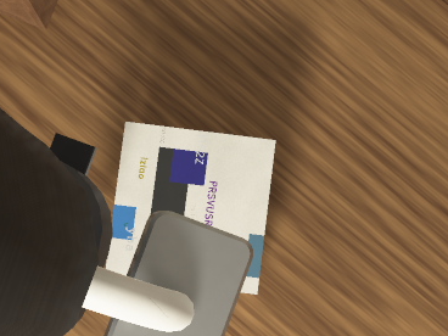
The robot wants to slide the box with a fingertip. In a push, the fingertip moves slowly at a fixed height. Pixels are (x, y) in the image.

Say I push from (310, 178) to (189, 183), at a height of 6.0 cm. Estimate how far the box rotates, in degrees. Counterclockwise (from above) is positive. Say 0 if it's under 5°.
18
